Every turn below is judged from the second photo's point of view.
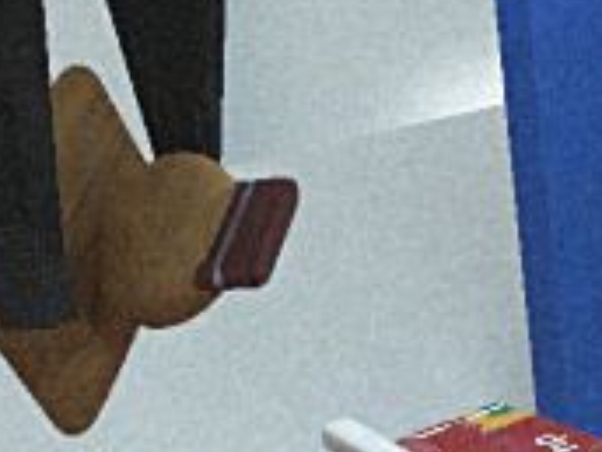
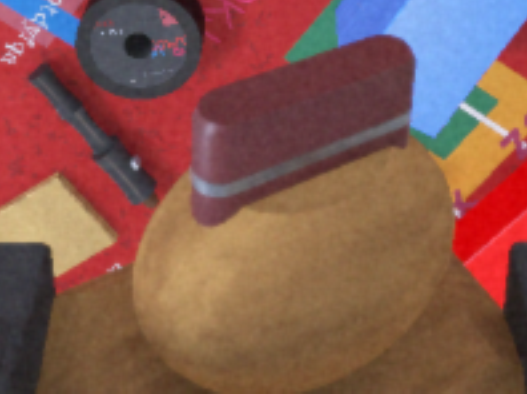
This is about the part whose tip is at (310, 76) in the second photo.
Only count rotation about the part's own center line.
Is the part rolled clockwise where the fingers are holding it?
no
